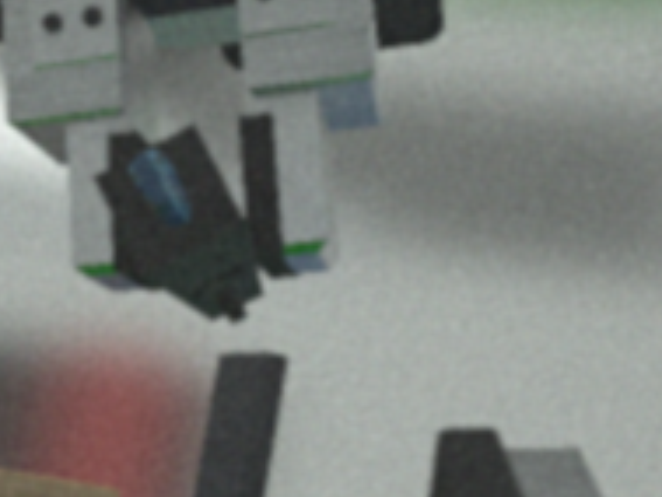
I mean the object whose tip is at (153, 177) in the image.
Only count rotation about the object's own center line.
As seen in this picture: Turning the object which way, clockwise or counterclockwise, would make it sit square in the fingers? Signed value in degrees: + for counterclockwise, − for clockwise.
-23
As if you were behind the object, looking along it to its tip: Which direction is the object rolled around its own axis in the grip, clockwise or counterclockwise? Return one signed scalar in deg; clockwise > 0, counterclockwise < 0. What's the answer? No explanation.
23
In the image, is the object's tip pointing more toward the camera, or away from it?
toward
